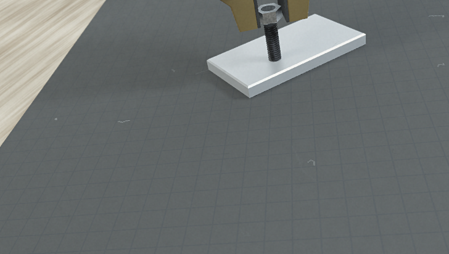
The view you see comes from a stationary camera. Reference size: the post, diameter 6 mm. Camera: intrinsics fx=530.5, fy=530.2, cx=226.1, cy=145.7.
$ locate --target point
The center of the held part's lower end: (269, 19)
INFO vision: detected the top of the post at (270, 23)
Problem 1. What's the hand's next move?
It's lined up and straight, so guide it straight on.
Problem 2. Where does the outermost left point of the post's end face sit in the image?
(263, 24)
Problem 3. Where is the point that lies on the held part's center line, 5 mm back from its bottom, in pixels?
(268, 8)
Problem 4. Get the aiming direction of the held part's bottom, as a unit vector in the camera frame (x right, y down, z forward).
[0.17, 0.79, 0.58]
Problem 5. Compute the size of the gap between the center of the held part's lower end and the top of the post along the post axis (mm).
1.9 mm
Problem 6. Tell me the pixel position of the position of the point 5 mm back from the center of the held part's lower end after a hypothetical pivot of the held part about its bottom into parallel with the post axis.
(268, 8)
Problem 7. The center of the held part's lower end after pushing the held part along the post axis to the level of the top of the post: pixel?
(270, 23)
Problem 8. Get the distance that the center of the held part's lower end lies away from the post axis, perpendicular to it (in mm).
0.1 mm
